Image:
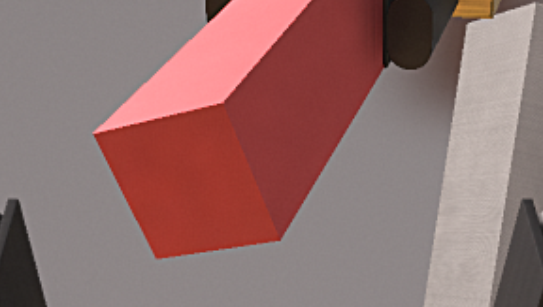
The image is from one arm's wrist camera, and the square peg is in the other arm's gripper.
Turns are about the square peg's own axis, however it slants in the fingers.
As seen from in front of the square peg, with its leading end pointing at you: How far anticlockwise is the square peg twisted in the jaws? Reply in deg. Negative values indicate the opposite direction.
18
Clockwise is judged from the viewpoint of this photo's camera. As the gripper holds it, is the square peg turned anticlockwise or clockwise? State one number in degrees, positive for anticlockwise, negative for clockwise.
18
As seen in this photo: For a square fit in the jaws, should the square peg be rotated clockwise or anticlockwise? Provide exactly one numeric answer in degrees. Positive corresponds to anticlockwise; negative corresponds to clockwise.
-18
